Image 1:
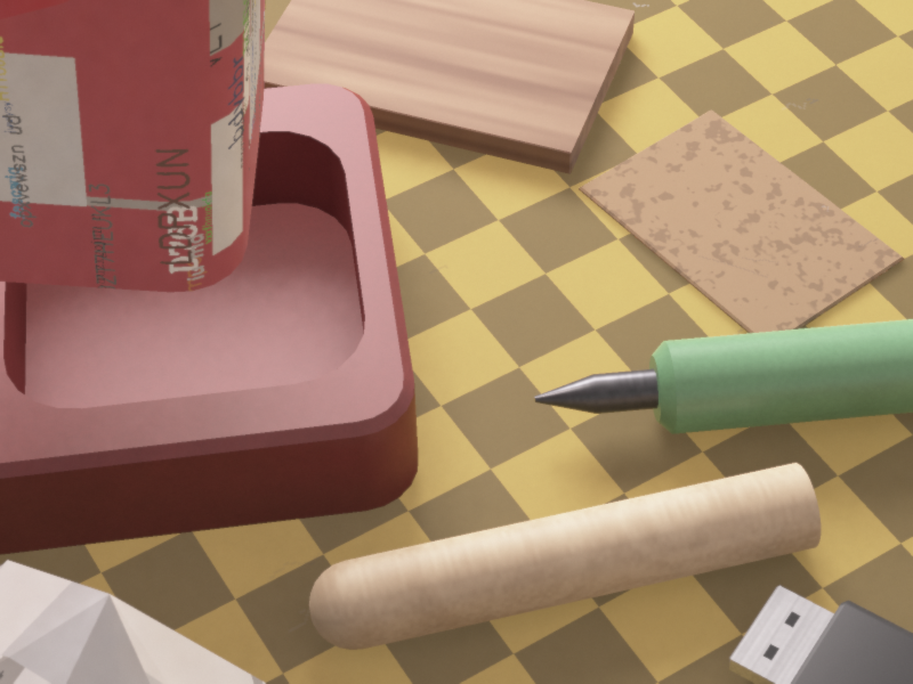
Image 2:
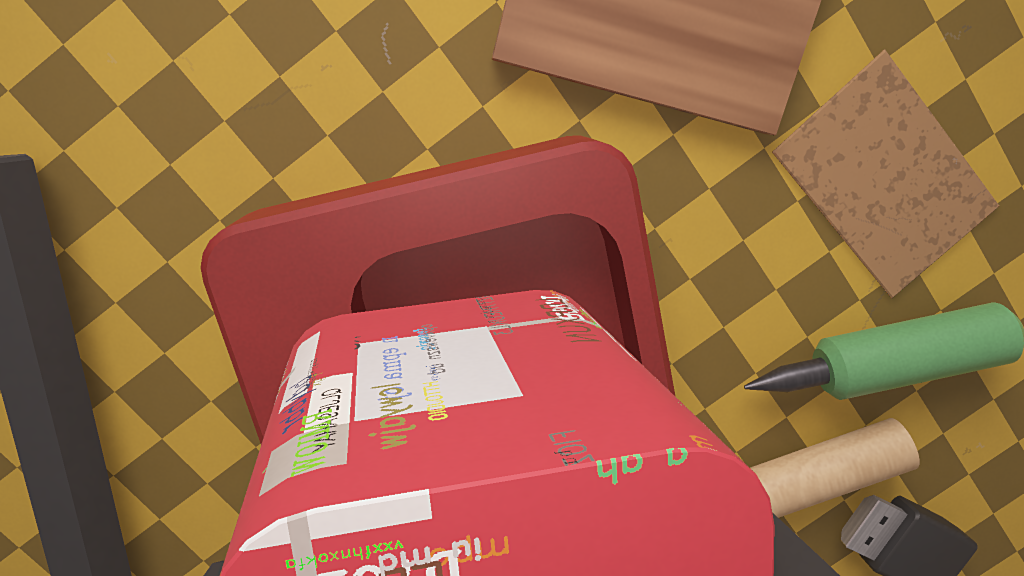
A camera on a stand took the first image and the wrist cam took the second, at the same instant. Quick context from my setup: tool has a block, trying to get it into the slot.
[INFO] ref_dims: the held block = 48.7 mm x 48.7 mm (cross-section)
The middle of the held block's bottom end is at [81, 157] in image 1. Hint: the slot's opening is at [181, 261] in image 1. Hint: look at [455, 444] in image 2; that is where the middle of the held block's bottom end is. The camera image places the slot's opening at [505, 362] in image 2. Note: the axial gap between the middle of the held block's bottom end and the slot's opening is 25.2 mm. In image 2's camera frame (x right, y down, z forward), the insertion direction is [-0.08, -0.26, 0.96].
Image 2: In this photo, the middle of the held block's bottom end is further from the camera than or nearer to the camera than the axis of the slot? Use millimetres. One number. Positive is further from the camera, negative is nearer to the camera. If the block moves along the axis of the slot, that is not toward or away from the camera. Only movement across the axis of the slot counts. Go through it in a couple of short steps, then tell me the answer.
Image 2: leading end at [455, 444], slot at [505, 362]
Image 1: leading end at [81, 157], slot at [181, 261]
Let g be the gap along the axis, d the offset away from image 2's camera, and s the offset to the right in image 2
s ≈ -10.5 mm
In image 2 it looks 11.4 mm out along the axis: 0.37 g + 0.93 d + 0.09 s = 11.4
In image 1 it looks 16.6 mm out along the axis: 0.69 g - 0.71 d - 0.16 s = 16.6
Solving: g = 25.0 mm, d = 3.3 mm
Answer: 3.3
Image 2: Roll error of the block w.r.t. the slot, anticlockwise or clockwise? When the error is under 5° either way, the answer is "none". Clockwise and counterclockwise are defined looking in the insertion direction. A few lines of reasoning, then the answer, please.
Across its leading end, its midline runs from [302, 469] to [598, 421]
Matched to the slot, that would run from [307, 488] to [596, 403]
So it's rolled about 8° clockwise
Answer: clockwise
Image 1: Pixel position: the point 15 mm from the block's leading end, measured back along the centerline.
[74, 76]
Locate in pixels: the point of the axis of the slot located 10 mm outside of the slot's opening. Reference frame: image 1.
[172, 215]
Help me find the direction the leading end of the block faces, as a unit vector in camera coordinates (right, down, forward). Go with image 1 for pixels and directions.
[-0.09, 0.65, 0.76]
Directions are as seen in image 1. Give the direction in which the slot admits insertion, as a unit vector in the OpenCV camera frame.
[0.02, 0.65, 0.76]
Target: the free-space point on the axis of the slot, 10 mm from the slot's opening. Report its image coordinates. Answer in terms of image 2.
[509, 381]
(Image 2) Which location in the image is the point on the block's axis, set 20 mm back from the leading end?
[471, 510]
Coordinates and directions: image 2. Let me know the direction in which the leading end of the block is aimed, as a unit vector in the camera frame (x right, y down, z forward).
[-0.18, -0.24, 0.95]
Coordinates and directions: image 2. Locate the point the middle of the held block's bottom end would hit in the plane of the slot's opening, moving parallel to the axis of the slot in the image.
[454, 384]
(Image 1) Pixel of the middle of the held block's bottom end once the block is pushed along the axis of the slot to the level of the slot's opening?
[109, 278]
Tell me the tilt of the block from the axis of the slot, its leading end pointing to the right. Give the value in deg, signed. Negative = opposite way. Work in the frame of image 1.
-6
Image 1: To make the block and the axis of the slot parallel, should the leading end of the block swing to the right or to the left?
right
